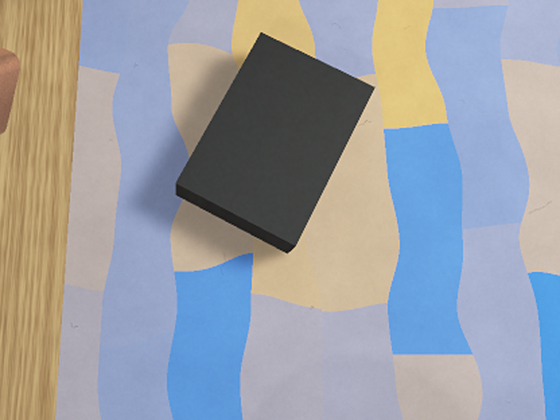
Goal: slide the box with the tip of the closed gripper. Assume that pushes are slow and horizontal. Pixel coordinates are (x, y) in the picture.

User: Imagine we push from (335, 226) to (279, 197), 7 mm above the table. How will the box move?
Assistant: It slides, and turns clockwise by about 20° (seen from above).
